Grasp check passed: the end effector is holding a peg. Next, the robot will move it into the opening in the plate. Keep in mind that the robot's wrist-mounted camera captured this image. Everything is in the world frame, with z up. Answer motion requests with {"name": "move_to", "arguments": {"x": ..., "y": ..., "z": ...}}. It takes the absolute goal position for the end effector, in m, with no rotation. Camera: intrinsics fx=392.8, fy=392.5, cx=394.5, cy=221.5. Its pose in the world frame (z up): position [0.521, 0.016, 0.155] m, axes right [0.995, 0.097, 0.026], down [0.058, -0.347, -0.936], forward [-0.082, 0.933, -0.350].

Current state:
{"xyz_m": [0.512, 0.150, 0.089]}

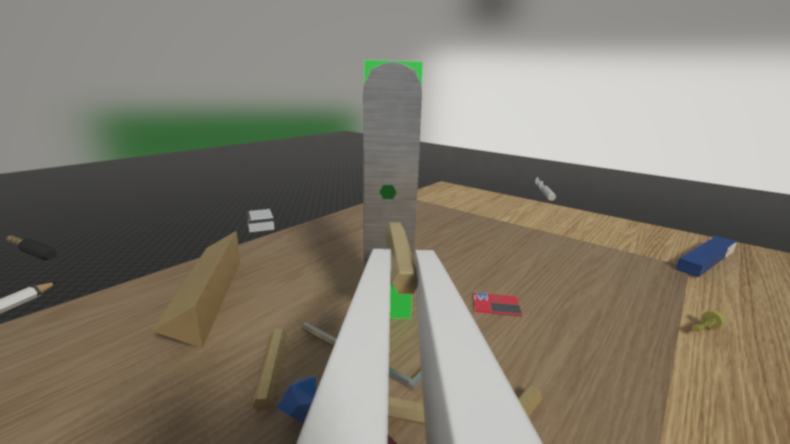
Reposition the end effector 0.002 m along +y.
{"name": "move_to", "arguments": {"x": 0.512, "y": 0.152, "z": 0.089}}
